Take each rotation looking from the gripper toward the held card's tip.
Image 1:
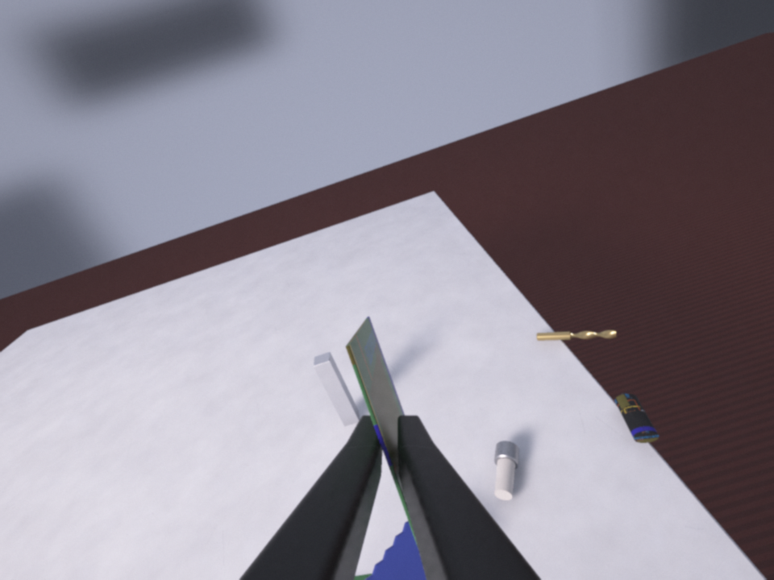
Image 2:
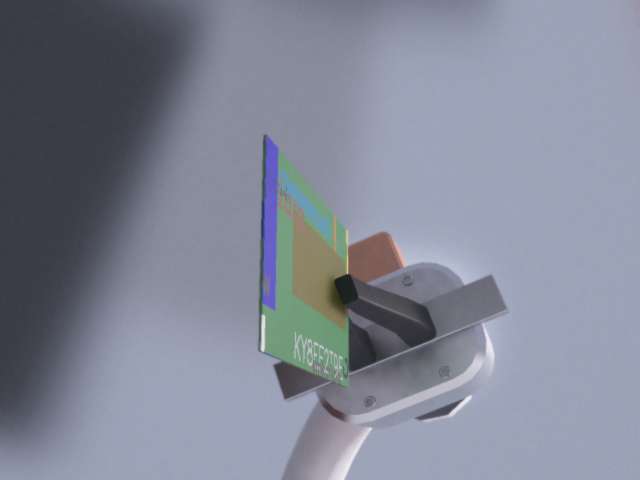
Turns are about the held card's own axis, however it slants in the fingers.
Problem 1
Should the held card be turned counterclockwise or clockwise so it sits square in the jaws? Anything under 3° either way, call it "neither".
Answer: Clockwise
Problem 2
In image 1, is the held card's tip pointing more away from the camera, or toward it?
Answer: Away
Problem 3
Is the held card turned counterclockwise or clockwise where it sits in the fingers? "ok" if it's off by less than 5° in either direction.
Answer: Counterclockwise
